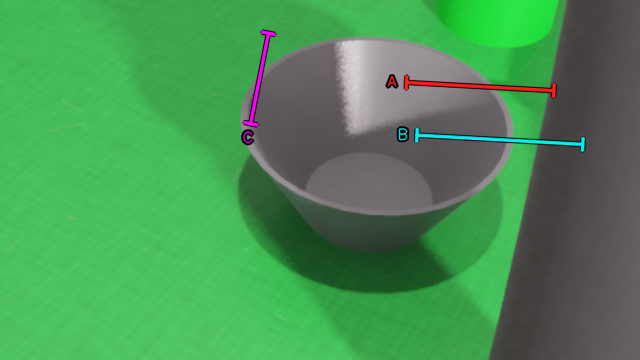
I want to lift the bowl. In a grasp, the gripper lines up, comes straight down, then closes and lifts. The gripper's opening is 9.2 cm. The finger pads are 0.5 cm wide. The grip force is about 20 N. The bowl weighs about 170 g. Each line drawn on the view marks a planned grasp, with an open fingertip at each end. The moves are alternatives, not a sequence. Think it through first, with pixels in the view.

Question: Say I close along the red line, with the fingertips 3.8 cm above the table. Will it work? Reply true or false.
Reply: Open fingertips: (406, 82) and (553, 90)
Way in: a finger hits the bowl at (410, 44).
Answer: false

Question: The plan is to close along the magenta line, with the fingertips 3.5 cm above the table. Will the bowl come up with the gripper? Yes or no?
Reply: Open fingertips: (250, 123) and (268, 33)
Way in: a finger hits the bowl at (247, 90).
Answer: No
